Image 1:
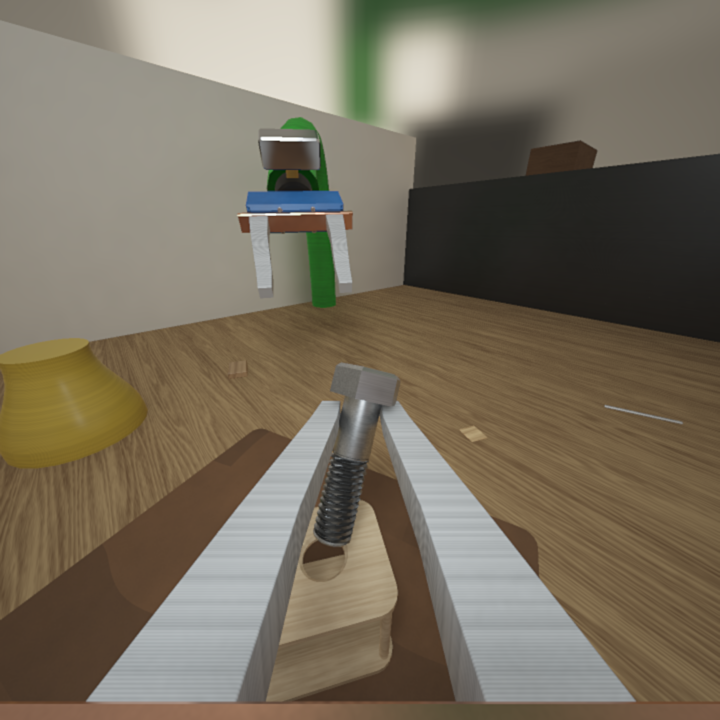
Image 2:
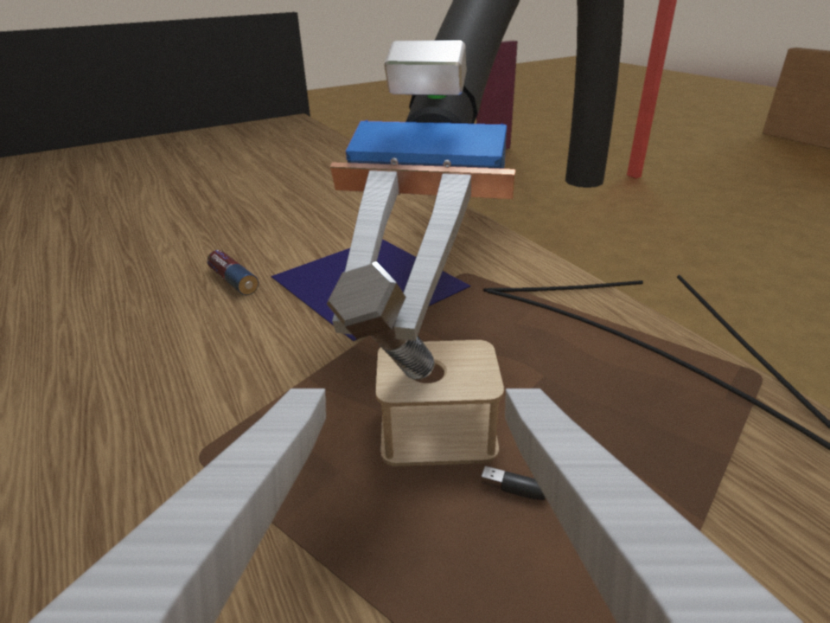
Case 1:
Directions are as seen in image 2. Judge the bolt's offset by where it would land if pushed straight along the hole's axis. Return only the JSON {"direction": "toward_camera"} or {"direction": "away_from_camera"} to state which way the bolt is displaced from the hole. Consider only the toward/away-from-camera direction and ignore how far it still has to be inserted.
{"direction": "toward_camera"}

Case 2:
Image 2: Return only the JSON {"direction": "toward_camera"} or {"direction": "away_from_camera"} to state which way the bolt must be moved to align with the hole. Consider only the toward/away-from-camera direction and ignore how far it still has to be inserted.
{"direction": "away_from_camera"}

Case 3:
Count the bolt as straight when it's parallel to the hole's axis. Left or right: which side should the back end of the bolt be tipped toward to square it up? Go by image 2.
Right

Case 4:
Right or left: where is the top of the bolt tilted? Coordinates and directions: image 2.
left

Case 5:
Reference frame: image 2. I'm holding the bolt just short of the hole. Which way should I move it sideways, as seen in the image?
Right.

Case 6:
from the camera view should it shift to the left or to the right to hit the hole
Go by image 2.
to the right

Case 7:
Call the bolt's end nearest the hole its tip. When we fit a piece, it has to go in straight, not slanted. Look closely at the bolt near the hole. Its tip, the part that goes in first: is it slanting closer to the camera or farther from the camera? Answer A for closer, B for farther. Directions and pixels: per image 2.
B
